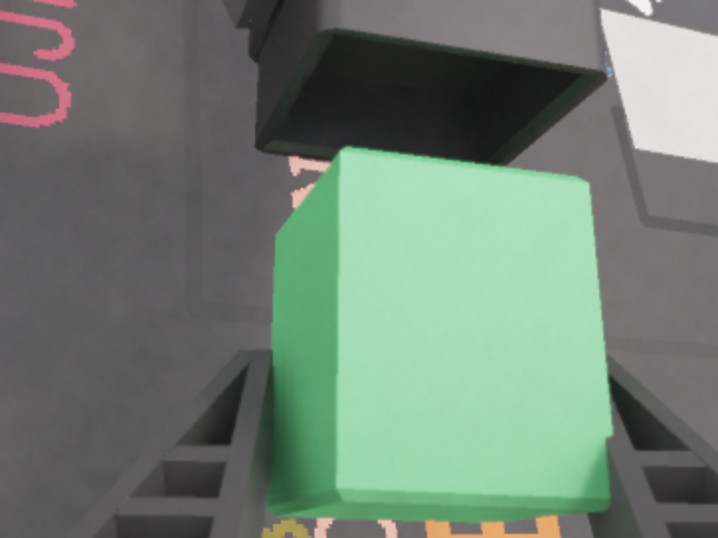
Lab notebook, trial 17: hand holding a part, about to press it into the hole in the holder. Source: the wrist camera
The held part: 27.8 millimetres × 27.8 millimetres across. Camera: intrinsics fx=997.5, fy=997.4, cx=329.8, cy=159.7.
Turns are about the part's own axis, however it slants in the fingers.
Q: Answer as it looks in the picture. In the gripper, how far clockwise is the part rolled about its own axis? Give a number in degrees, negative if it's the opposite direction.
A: 19
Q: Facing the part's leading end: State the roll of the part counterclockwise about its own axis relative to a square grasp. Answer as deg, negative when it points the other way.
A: 19
